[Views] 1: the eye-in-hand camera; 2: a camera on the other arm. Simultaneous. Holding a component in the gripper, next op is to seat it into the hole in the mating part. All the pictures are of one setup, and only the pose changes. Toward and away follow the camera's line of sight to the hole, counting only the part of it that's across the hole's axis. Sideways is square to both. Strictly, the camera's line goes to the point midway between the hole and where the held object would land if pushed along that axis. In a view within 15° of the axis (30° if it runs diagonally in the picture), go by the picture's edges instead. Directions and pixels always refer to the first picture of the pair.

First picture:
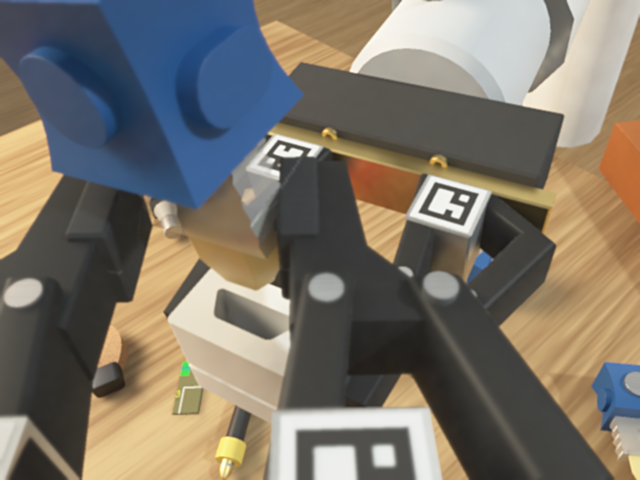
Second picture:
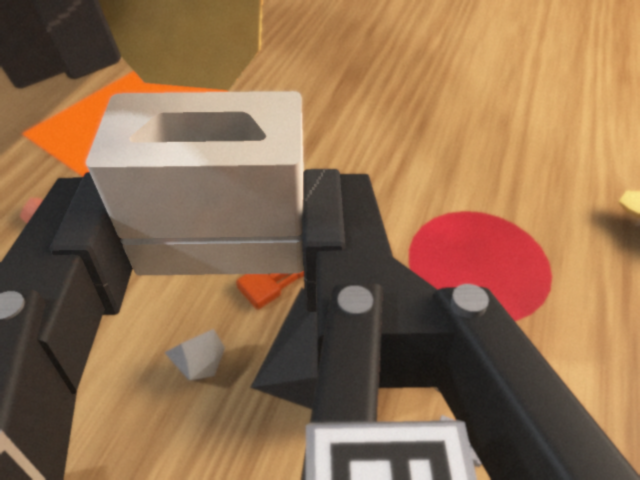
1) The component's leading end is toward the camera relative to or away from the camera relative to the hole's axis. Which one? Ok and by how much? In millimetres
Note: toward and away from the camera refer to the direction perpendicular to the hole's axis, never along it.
Away, 2 mm
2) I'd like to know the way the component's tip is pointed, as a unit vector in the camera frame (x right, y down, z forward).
[0.20, 0.70, 0.68]

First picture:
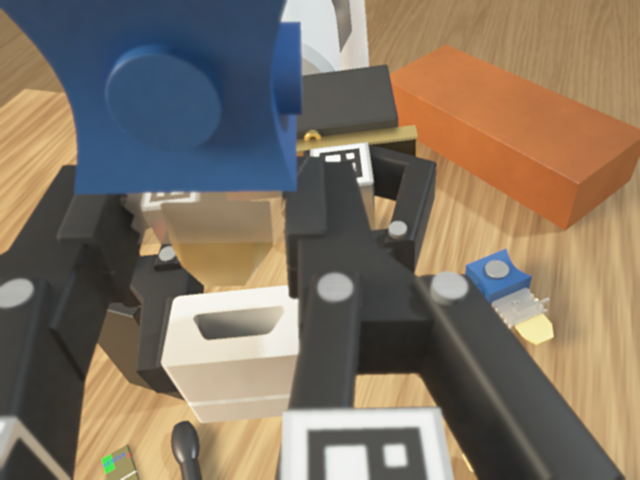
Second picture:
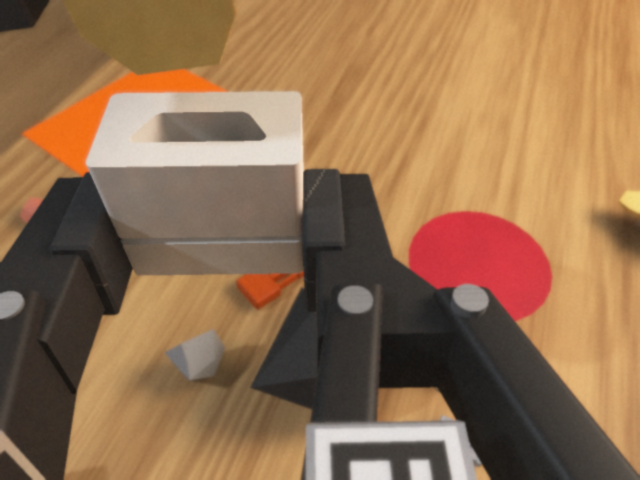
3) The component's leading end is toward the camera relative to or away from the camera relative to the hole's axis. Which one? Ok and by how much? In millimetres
Away, 2 mm
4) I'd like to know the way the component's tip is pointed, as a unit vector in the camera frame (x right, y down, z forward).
[0.00, 0.70, 0.71]

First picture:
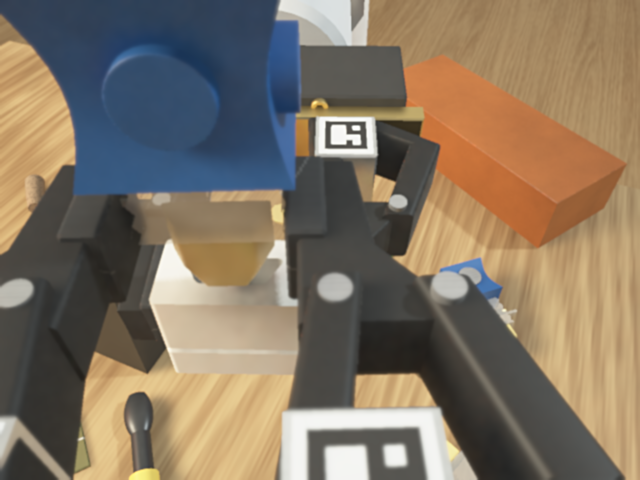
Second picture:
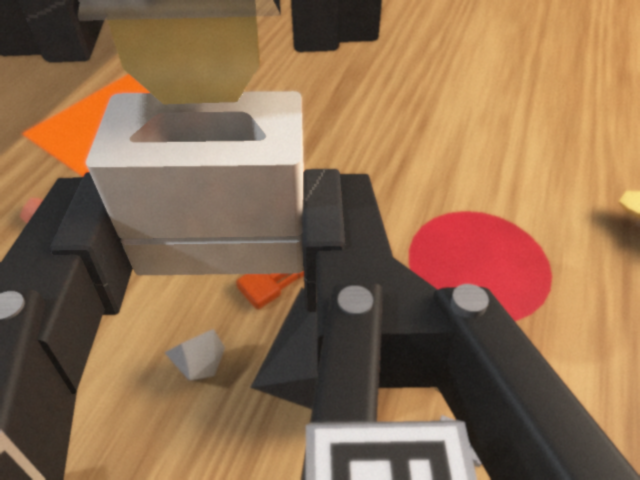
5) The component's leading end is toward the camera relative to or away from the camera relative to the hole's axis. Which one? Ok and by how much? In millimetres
Toward, 4 mm
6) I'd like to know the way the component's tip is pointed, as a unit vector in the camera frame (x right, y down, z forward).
[0.01, 0.70, 0.71]

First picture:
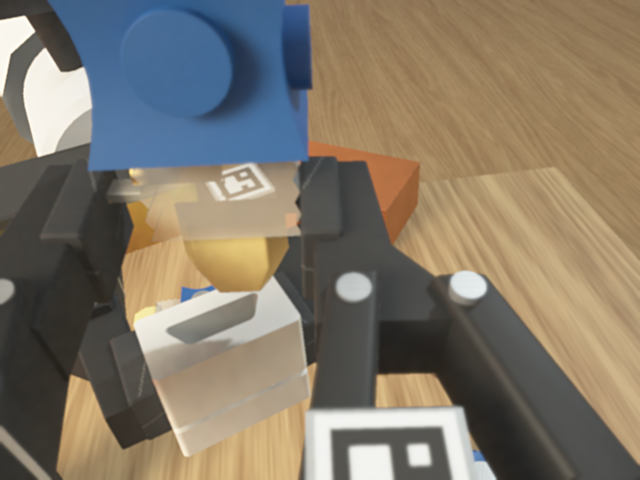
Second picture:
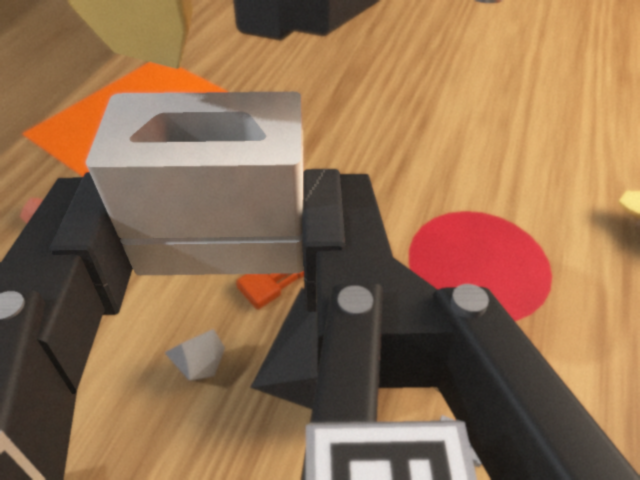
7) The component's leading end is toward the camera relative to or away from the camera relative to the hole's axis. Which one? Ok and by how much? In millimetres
Toward, 3 mm
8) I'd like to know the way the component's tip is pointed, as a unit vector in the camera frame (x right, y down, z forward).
[0.04, 0.79, 0.61]
